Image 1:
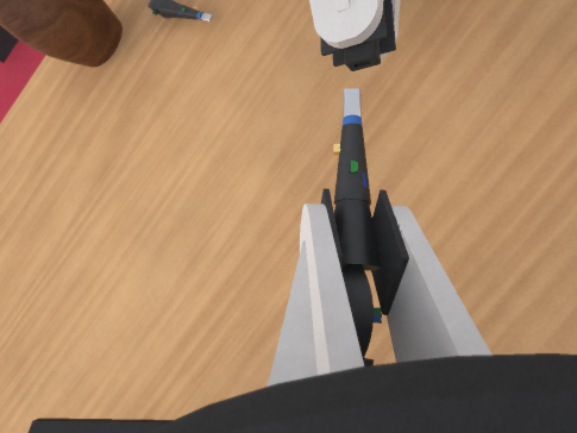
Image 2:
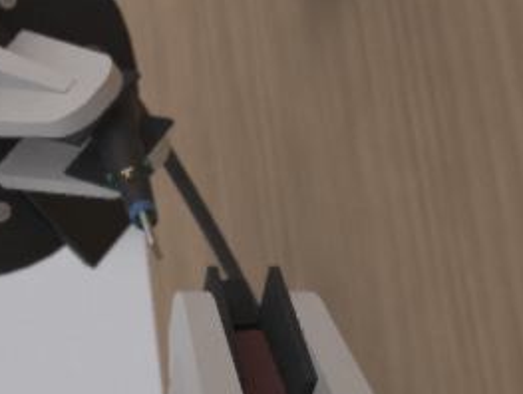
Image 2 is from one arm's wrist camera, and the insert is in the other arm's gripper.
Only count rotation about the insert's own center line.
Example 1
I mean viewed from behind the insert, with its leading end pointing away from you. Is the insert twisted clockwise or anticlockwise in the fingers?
anticlockwise

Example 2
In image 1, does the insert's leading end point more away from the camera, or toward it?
away
